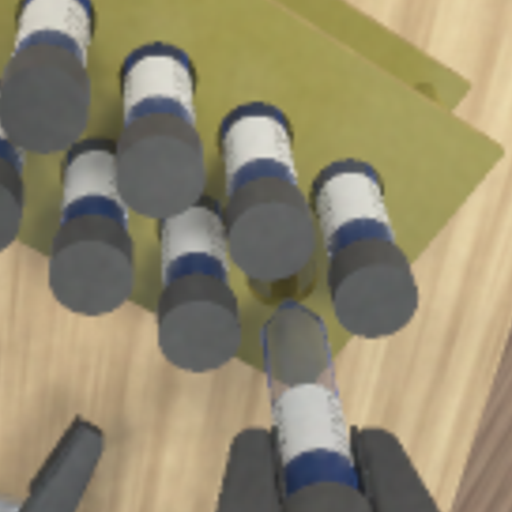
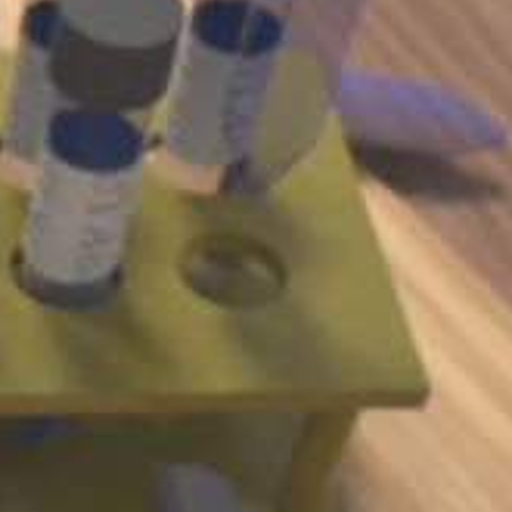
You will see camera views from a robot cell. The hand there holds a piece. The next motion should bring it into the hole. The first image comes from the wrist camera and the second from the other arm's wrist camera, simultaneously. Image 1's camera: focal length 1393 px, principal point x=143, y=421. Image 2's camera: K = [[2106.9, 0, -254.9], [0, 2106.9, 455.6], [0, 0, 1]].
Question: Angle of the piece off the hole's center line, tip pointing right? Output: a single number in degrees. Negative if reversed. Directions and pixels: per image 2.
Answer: 0
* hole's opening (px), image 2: x=232, y=269
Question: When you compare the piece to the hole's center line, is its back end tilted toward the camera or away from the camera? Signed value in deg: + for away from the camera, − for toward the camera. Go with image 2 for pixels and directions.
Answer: 0
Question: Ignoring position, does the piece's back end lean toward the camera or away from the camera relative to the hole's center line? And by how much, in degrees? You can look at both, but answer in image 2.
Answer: 0 degrees
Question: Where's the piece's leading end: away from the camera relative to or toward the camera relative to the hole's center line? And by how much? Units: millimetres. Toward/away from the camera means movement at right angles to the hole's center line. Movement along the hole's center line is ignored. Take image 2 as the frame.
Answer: 0.5 mm away
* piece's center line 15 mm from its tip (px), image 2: x=289, y=60
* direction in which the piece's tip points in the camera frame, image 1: [0.00, -0.58, 0.82]
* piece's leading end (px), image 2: x=250, y=189
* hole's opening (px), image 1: x=282, y=276
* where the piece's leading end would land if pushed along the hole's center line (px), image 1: x=283, y=272
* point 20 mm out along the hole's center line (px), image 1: x=294, y=347
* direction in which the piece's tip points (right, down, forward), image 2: [-0.04, 0.65, 0.76]
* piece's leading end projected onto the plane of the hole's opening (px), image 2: x=228, y=265
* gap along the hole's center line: 9.7 mm
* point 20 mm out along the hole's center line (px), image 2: x=281, y=106
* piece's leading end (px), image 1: x=288, y=305
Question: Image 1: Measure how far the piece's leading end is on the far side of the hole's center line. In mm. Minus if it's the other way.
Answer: -0.6
